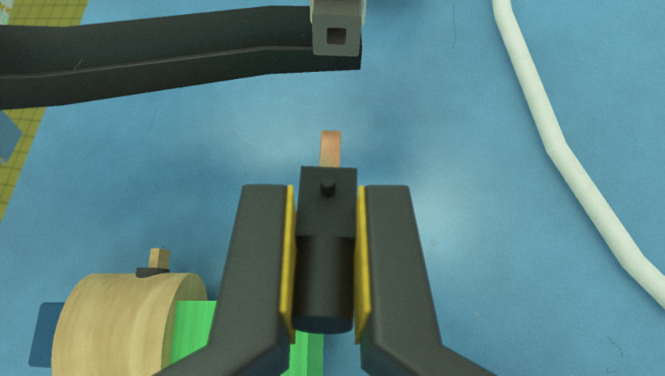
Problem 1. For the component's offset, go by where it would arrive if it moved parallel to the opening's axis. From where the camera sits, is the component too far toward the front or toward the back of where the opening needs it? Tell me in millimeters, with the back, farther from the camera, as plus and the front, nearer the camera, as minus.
+2.5 mm
